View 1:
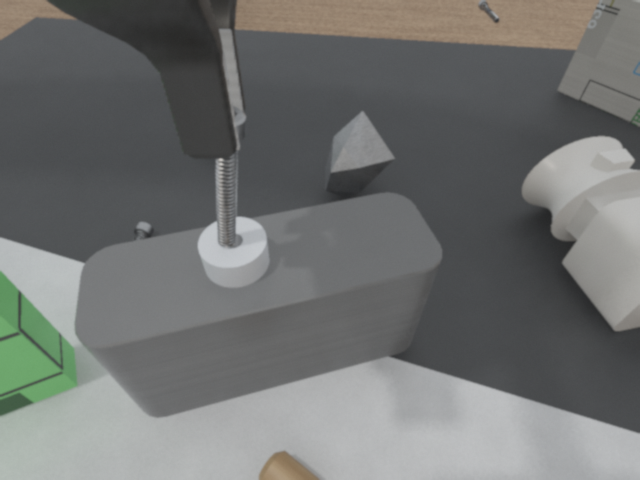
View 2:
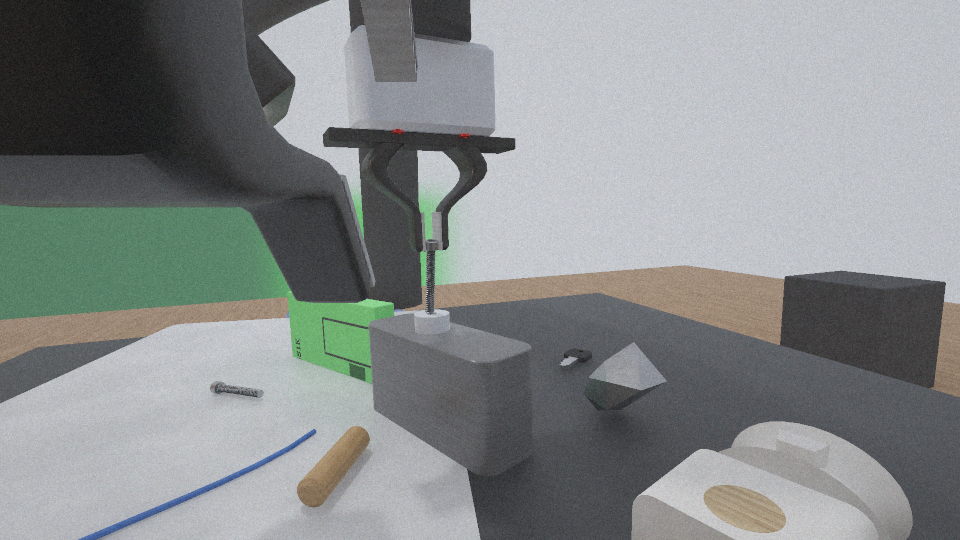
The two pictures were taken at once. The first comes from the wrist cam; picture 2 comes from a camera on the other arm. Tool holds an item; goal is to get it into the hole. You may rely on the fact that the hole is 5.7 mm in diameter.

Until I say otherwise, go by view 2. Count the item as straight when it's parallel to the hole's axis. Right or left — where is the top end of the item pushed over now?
It is pushed over to the right.
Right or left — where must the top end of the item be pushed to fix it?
It must be pushed to the left.
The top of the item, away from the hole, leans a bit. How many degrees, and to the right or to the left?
3° to the right
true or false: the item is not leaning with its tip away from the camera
false
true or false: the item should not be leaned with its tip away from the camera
true
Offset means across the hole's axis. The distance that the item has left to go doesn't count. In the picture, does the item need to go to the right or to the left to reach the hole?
It needs to go to the right.
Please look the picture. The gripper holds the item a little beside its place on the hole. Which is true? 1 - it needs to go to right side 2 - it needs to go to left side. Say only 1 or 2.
1
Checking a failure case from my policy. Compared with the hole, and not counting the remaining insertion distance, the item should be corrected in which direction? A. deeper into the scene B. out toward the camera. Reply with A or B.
B
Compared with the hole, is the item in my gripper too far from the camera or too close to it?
It's too far from the camera.
